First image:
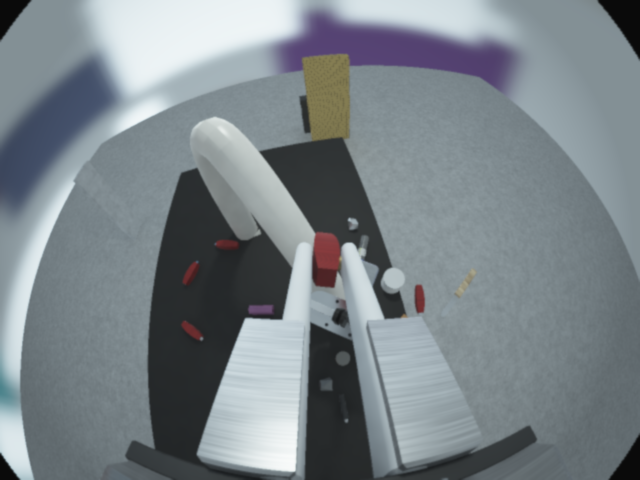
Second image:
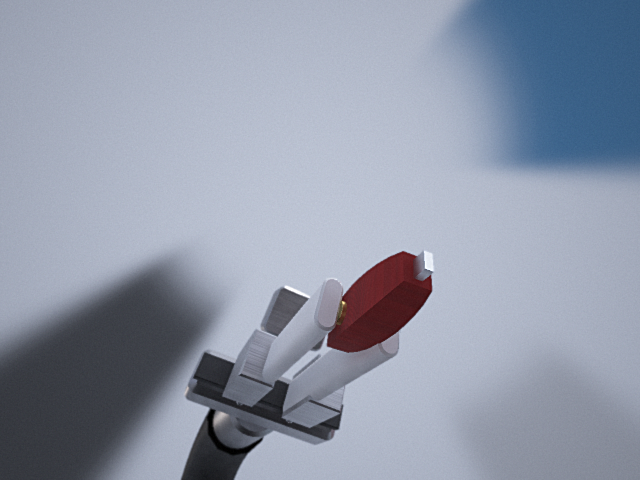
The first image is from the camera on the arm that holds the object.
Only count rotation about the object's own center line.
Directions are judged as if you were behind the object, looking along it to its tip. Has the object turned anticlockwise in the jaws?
no
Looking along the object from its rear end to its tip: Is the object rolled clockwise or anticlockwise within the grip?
clockwise
